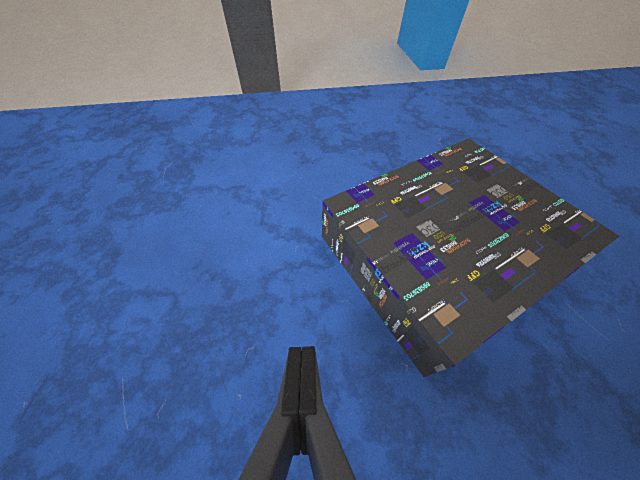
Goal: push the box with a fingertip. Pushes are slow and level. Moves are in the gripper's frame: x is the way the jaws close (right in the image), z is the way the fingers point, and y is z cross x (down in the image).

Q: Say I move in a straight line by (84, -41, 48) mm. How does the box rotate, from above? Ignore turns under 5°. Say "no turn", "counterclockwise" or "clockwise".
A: no turn

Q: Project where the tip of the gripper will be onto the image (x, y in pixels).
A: (450, 235)
